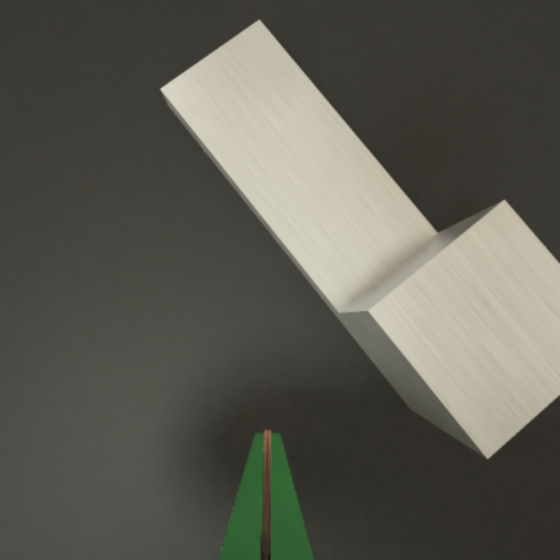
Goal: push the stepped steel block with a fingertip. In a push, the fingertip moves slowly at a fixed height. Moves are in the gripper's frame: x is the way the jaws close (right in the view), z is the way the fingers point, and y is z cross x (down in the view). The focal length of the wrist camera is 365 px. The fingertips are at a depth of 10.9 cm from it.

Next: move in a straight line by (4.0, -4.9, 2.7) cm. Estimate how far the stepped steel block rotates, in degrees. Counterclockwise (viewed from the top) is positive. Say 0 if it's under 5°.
0

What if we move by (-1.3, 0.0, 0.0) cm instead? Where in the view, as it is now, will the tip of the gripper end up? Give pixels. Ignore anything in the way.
(225, 446)
